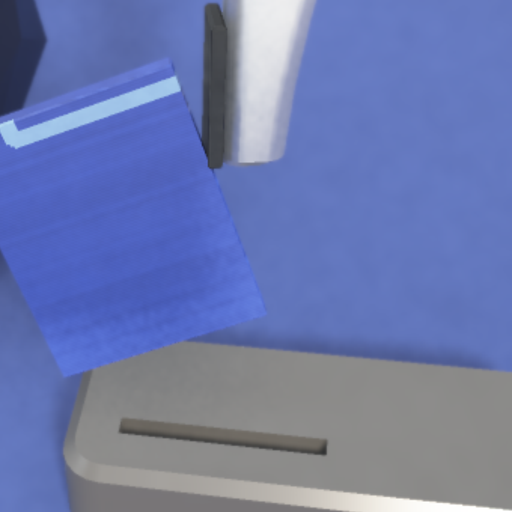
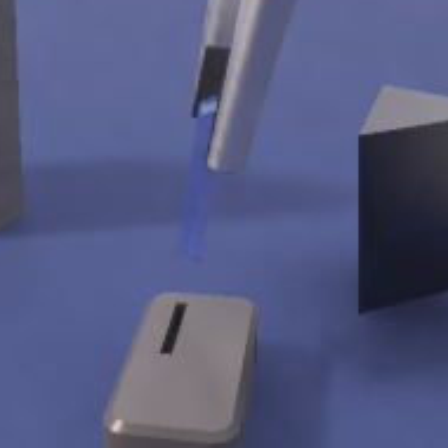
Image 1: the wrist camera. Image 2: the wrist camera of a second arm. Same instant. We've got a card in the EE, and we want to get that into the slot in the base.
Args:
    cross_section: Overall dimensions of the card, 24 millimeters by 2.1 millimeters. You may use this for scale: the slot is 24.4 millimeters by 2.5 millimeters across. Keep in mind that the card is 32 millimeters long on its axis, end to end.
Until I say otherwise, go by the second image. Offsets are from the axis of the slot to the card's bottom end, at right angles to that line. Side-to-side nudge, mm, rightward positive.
-2.3 mm
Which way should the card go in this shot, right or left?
It should go left.
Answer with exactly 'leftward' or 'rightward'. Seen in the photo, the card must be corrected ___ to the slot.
leftward
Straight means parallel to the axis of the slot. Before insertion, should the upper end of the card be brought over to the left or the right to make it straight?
left
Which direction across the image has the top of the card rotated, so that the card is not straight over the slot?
Right
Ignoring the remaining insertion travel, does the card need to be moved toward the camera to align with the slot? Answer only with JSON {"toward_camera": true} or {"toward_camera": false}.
{"toward_camera": true}
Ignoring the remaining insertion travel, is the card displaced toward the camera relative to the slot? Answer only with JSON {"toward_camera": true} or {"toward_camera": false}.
{"toward_camera": false}
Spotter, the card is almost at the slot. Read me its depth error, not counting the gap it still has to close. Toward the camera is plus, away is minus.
-6.6 mm
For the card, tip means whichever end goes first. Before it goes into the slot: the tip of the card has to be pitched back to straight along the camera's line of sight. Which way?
Away from the lens
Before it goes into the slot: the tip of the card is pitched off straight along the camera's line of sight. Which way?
Toward the lens
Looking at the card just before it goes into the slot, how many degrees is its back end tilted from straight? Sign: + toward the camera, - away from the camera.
-19°
